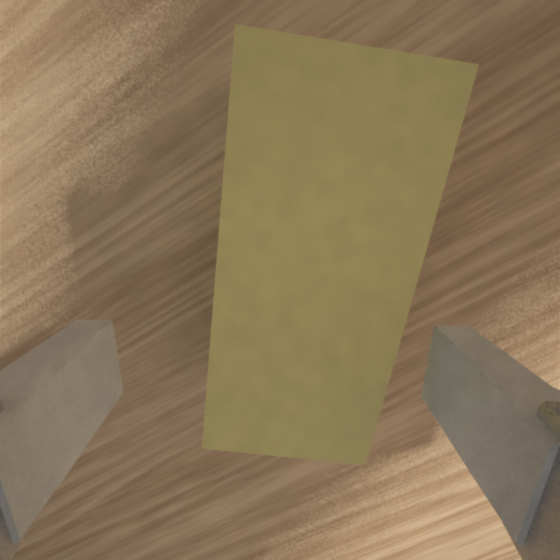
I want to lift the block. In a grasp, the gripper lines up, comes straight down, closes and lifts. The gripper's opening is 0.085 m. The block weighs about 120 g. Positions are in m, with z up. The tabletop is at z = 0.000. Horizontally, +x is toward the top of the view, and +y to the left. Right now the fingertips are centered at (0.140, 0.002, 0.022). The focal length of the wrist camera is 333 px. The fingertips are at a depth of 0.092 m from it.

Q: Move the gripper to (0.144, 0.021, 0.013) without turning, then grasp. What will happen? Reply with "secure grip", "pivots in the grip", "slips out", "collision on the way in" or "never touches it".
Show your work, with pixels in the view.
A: Open fingertips: (66, 328) and (351, 333)
Their height above the table: 0.013 m
Way in: a finger hits the block at (372, 326).
Answer: collision on the way in
